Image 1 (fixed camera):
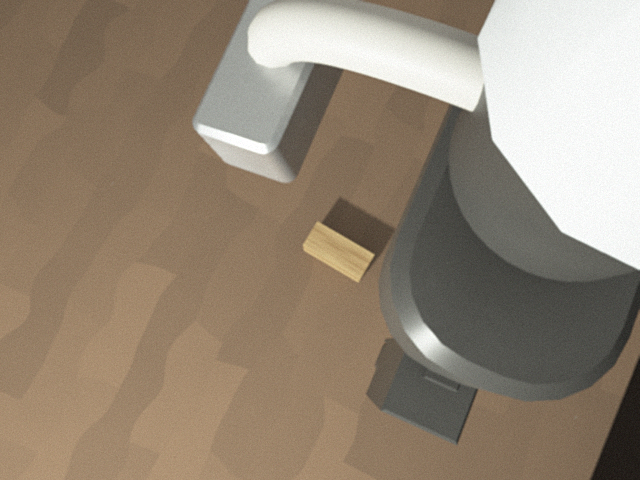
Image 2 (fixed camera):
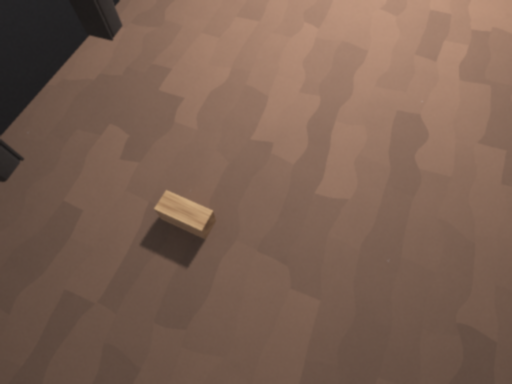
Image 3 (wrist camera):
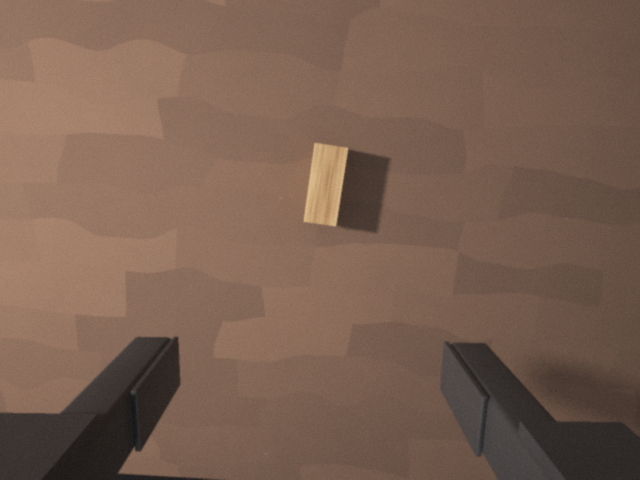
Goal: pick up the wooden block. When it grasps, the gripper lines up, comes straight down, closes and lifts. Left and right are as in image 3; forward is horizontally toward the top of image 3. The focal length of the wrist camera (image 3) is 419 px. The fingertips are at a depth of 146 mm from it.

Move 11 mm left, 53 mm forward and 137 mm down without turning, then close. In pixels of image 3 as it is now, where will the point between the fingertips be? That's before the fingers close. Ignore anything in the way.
(296, 183)

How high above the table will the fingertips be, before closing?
9 mm

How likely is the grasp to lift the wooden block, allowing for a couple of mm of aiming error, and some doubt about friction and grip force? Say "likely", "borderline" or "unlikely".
likely
